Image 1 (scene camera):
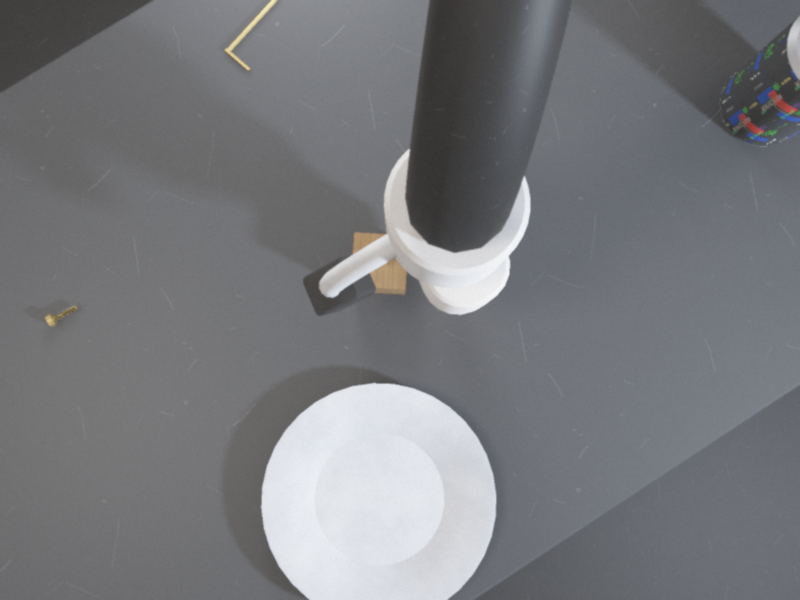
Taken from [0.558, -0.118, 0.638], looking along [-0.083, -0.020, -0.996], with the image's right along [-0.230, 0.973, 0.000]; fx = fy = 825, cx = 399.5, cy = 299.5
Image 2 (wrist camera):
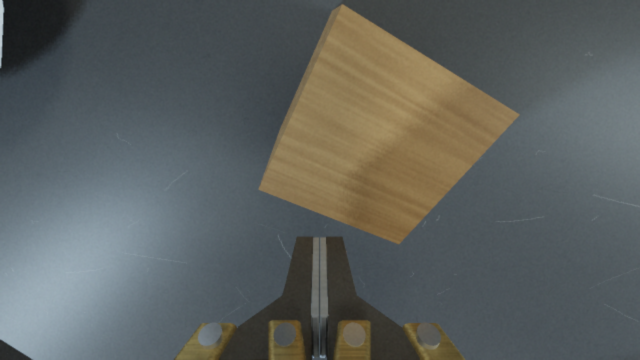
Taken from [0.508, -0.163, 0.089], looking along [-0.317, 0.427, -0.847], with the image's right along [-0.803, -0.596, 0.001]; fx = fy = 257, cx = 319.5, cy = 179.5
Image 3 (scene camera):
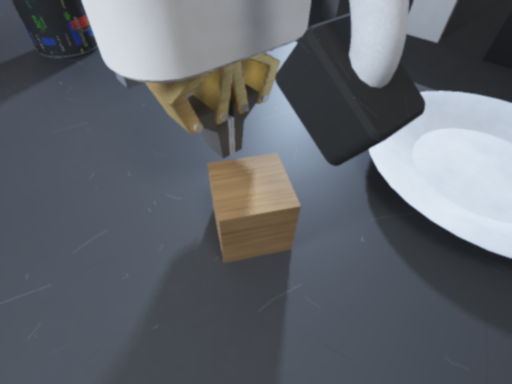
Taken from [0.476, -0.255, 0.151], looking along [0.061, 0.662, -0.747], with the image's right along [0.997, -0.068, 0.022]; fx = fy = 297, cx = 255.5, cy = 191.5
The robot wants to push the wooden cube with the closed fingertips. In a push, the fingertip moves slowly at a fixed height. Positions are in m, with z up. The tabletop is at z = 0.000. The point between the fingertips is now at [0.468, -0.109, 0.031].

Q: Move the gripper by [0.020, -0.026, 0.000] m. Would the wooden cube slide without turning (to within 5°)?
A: No.
